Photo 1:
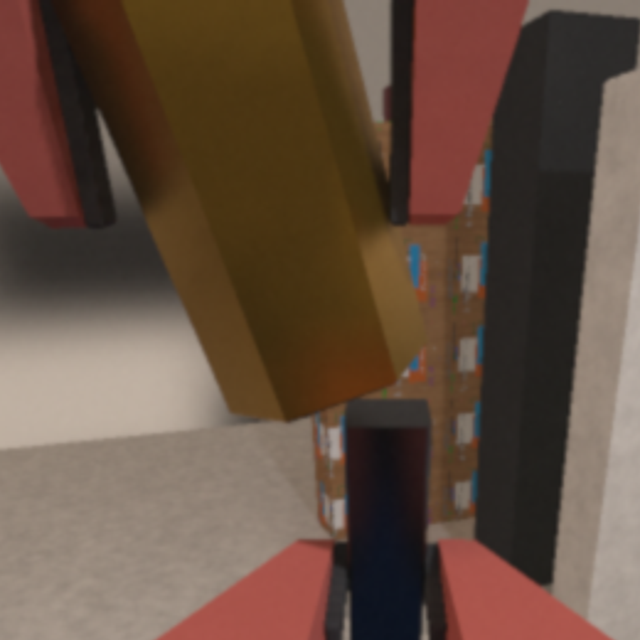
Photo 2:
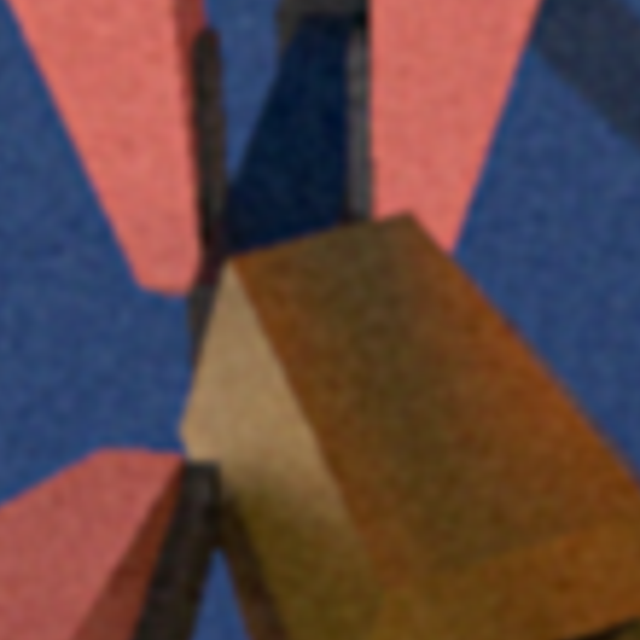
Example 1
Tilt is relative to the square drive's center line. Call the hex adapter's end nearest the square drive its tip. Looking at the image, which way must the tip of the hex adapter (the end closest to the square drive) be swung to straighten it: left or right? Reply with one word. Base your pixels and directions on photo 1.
left
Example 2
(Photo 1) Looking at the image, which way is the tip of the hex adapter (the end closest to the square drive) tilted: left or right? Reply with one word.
right
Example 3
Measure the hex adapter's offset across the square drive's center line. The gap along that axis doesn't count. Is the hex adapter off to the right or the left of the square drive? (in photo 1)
It's off to the left.
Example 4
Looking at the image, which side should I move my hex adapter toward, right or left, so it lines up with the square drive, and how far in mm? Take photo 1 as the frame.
Right, 6 mm
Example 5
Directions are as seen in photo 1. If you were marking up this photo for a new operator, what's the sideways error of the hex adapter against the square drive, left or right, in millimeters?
Left, 6 mm
